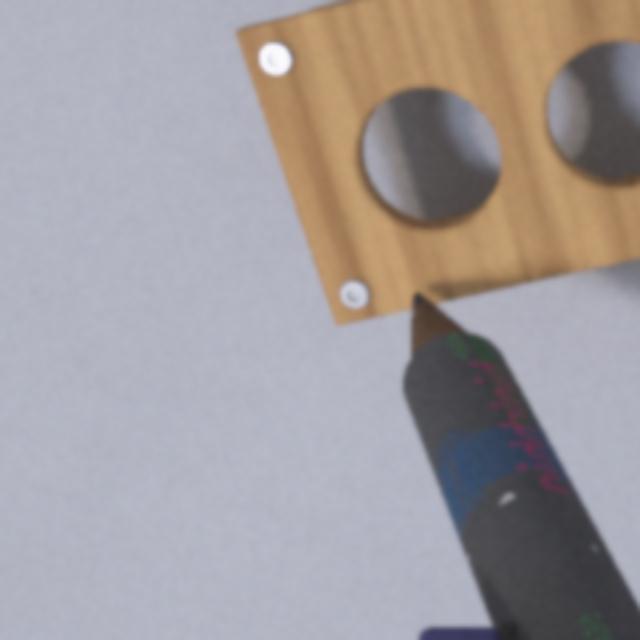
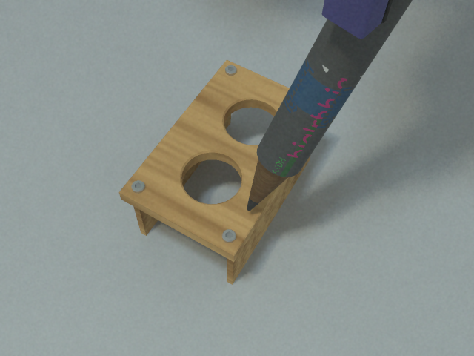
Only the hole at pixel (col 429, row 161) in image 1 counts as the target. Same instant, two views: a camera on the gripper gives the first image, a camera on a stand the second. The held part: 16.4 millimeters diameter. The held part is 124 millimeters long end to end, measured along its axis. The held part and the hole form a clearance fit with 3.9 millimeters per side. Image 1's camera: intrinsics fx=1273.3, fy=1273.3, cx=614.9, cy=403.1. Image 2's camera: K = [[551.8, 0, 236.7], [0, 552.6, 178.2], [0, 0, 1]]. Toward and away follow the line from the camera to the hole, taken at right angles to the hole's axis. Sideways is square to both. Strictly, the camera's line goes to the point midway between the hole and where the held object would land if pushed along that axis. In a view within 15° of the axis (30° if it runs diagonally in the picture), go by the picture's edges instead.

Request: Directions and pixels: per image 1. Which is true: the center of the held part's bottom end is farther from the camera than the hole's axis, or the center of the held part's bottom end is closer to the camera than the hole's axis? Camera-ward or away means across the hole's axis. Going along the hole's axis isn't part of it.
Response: Farther

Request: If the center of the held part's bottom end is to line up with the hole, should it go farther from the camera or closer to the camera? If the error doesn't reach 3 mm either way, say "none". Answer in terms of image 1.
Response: Closer

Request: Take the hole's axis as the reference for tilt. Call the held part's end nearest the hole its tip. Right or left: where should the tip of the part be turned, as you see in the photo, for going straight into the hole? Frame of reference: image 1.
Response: right

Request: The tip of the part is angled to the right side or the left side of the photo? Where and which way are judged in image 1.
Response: It is angled to the left side.

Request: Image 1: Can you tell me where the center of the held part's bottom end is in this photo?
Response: (417, 296)

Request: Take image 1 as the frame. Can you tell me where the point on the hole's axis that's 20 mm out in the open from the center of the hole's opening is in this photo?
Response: (412, 191)

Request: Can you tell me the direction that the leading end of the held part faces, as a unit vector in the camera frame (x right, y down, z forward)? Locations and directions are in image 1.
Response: [-0.32, -0.49, 0.81]

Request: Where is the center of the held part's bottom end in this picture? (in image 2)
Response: (248, 209)

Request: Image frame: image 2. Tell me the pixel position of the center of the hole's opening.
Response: (211, 176)

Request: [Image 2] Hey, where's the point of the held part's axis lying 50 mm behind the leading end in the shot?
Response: (304, 116)

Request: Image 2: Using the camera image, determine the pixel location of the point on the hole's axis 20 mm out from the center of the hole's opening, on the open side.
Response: (211, 148)

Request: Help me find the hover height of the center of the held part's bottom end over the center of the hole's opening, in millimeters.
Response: 5.1 mm

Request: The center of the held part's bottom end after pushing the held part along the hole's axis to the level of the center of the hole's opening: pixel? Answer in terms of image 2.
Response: (248, 215)

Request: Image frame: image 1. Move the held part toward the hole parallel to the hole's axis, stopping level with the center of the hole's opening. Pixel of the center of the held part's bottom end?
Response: (421, 286)

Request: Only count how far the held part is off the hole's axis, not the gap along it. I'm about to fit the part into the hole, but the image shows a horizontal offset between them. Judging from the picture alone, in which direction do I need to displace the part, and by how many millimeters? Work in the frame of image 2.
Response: Left, 14.6 mm.

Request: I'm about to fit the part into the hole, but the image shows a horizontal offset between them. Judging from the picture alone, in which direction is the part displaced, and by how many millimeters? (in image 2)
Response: Right, 14.6 mm.
